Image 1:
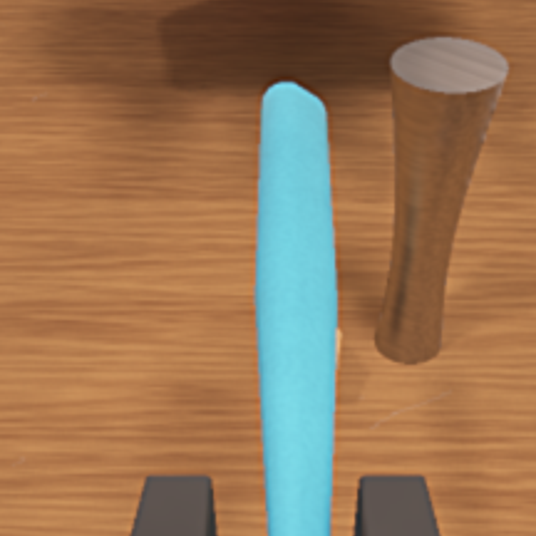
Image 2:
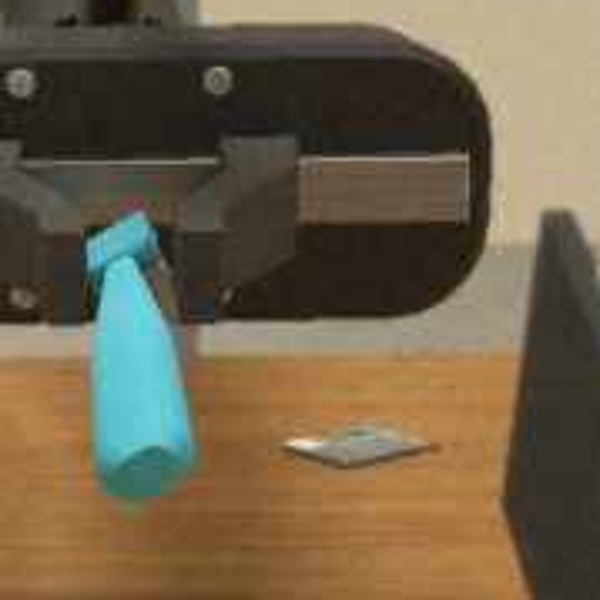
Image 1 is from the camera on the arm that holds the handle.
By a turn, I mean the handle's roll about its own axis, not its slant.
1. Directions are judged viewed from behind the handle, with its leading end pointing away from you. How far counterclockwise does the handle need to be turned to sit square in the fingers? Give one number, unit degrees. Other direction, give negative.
30.1

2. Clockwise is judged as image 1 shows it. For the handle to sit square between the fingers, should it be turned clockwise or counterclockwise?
Counterclockwise

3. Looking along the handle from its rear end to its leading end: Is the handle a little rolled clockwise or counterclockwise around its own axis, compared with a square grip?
Clockwise
